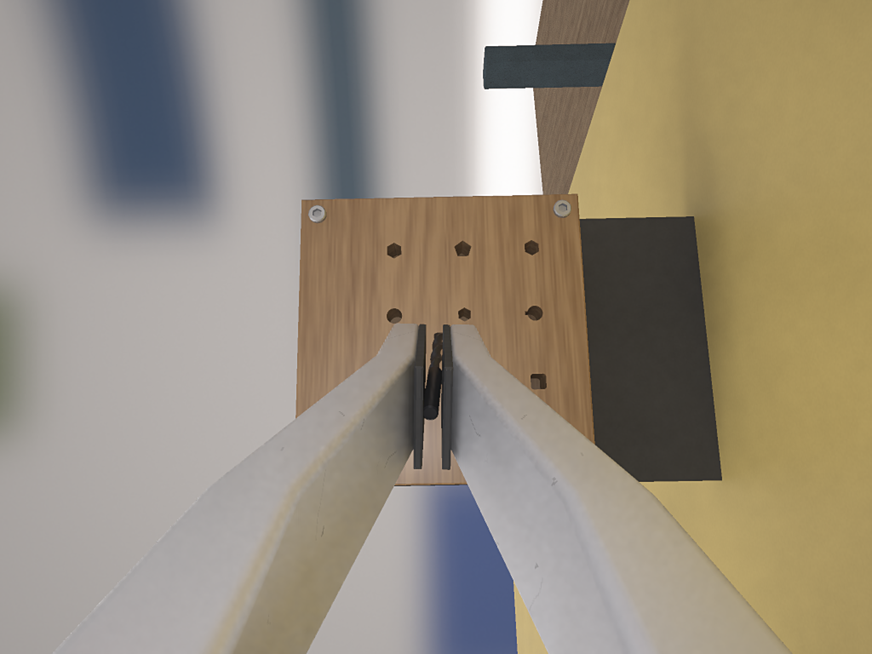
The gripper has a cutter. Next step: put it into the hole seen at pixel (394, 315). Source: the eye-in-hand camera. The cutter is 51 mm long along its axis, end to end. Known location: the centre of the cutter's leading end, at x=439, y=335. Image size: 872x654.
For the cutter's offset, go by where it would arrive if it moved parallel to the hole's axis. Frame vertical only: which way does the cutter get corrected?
Toward the top

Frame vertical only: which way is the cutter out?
Toward the bottom

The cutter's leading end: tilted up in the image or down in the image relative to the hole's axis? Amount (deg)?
Up, 31°

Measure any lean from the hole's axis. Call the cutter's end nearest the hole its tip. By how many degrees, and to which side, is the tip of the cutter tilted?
2° to the right

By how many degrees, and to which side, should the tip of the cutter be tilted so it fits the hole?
2° to the left

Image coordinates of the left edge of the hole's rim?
x=386, y=315

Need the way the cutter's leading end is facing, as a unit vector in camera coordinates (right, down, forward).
[0.05, -0.33, 0.94]

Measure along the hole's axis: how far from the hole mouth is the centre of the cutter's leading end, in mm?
Hard to tell from nearly end-on: roughly 0 to 10 mm. A side view would settle it.

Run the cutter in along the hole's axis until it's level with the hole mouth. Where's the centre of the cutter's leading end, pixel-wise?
x=440, y=338
